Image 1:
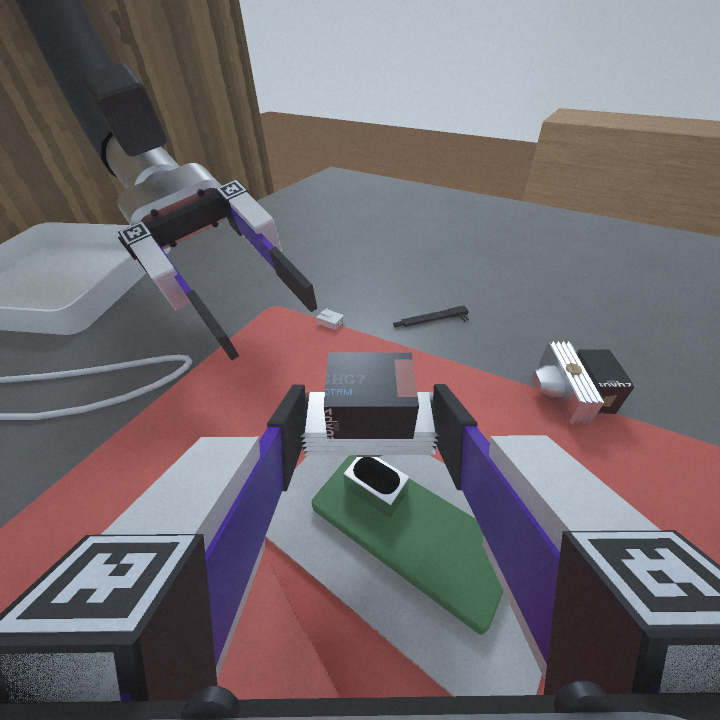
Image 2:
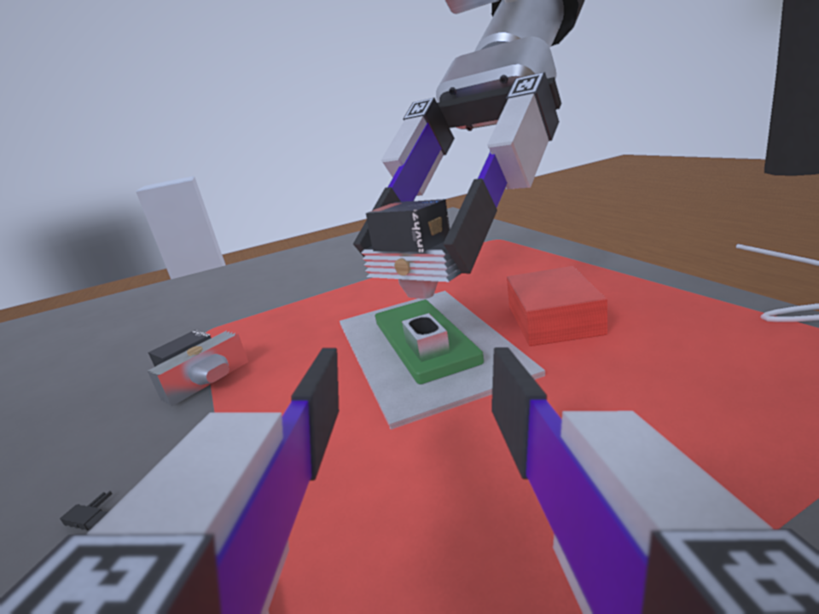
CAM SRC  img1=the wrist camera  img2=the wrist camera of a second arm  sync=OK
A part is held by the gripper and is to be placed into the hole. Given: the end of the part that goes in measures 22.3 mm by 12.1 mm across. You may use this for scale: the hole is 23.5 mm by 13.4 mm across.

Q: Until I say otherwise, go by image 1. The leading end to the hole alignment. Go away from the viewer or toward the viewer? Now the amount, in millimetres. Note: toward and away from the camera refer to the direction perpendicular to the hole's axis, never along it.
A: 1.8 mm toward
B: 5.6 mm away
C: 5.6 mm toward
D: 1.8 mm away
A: A
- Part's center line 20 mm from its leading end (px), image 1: (369, 422)
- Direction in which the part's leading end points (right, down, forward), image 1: [-0.01, 0.71, 0.71]
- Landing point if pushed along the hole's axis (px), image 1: (369, 471)
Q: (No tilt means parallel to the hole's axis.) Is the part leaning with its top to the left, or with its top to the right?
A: Top to the right
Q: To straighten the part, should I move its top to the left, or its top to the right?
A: Top to the left
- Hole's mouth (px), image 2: (423, 325)
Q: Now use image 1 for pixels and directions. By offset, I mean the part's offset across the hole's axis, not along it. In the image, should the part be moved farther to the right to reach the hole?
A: Yes
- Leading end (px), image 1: (368, 448)
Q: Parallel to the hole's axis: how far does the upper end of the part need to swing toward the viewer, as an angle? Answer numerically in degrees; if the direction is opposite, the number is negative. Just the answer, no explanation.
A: -2.2
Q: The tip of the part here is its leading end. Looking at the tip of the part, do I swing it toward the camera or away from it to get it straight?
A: Toward
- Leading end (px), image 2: (420, 295)
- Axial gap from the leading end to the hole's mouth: 19.2 mm
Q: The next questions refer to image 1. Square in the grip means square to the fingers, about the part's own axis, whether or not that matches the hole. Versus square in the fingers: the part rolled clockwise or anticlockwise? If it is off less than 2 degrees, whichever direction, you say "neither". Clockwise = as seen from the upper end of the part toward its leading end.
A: neither
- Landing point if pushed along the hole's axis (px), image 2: (426, 327)
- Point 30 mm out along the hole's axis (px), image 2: (414, 275)
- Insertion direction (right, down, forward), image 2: [0.17, 0.90, 0.40]
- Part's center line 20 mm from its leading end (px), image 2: (414, 259)
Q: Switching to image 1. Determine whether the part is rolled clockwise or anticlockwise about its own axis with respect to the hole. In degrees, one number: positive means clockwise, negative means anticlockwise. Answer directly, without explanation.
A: -36.0
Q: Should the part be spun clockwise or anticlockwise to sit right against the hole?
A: clockwise
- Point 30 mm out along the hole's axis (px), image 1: (376, 438)
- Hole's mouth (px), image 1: (376, 474)
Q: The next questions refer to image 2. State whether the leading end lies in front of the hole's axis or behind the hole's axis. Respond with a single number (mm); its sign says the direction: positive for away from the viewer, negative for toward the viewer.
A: -3.4
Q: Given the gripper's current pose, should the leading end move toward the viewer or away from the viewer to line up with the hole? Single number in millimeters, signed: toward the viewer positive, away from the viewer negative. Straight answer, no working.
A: -3.4
